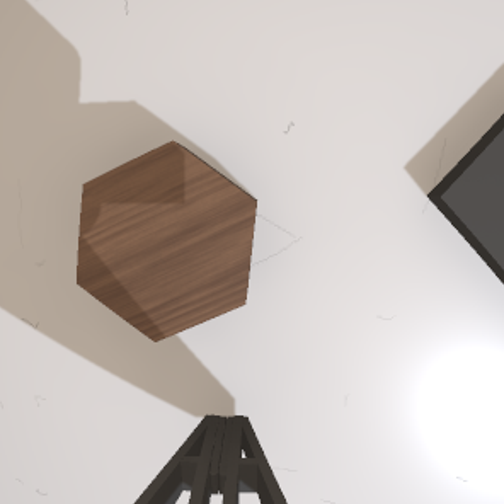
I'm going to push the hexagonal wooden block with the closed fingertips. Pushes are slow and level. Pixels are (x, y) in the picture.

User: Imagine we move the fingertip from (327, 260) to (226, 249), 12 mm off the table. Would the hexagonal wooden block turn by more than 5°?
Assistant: No.
